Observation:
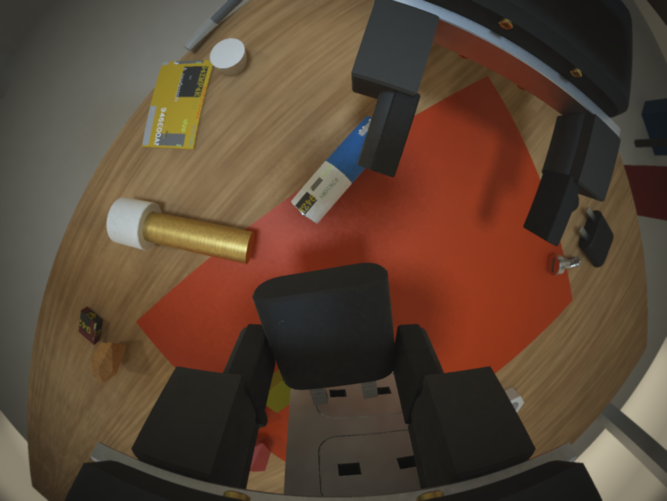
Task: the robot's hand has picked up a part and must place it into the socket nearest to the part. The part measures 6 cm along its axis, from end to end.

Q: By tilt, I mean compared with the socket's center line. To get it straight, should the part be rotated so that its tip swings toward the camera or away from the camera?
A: Toward the camera
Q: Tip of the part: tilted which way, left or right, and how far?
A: 11° to the right
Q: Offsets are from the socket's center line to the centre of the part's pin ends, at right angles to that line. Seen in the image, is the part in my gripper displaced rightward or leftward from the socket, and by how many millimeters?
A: Leftward, 6 mm
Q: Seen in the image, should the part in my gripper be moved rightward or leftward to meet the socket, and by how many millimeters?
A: Rightward, 6 mm
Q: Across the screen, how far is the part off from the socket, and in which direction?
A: 6 mm to the left
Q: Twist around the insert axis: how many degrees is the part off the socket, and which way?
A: 5°, clockwise
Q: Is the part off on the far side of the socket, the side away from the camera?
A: No
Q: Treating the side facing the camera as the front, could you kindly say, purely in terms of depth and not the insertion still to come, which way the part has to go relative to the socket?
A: Toward the back
